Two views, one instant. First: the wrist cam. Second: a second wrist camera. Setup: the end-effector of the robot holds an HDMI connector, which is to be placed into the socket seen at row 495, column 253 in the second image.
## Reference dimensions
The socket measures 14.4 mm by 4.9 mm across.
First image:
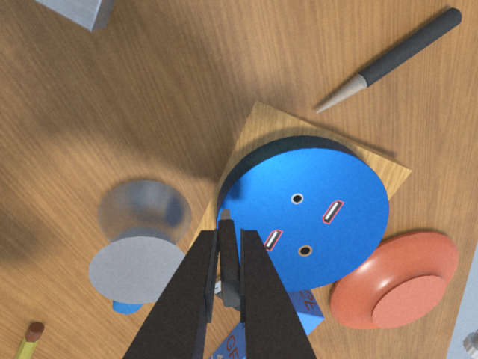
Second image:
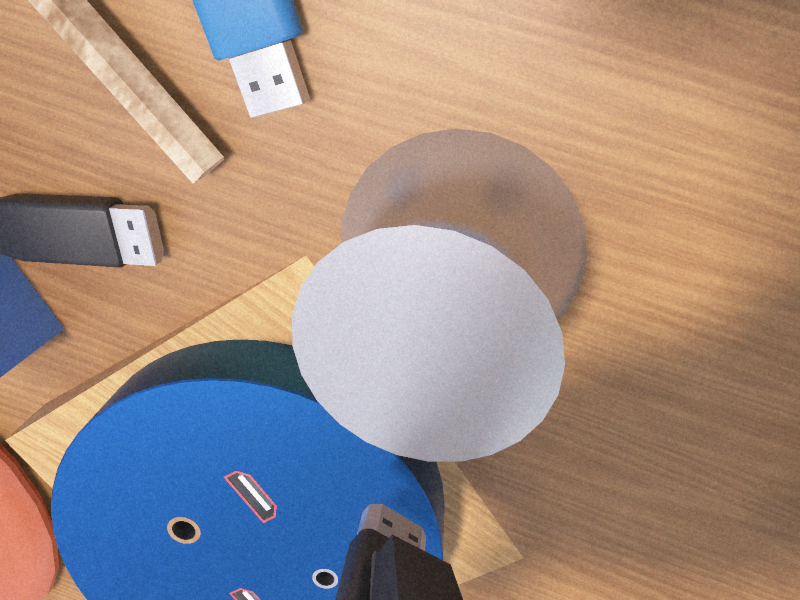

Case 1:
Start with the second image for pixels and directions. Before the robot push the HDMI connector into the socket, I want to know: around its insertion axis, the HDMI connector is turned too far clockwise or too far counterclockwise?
Too far counterclockwise
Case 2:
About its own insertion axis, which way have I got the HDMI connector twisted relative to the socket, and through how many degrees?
Counterclockwise, through 24 degrees.
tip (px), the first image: (225, 221)
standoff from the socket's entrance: 15.6 mm
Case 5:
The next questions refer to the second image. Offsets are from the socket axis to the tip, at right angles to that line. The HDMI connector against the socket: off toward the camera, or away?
toward the camera
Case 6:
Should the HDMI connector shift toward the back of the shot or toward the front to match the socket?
Toward the back
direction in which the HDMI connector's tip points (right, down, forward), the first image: [-0.10, -0.49, 0.87]
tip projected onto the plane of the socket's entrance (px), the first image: (224, 204)
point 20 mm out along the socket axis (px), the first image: (278, 264)
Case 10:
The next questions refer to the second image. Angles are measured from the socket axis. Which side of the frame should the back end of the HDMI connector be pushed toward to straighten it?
Right
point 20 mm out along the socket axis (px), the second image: (226, 559)
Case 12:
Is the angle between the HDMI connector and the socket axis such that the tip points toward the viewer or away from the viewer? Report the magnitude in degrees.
toward, 2 degrees
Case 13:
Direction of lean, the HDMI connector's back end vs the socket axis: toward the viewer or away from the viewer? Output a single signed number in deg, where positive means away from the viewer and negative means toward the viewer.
+2
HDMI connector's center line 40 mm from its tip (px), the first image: (231, 287)
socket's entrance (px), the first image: (272, 240)
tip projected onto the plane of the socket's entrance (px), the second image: (402, 473)
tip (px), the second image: (397, 521)
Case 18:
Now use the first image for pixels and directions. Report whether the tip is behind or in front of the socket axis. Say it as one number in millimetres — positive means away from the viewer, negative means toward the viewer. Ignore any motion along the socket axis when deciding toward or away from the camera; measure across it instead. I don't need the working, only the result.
-28.2
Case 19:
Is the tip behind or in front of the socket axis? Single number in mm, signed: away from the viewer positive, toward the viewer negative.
-28.2
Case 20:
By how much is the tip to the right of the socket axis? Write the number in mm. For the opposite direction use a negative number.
-23.0
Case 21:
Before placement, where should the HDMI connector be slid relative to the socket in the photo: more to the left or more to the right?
It should be slid more to the right.
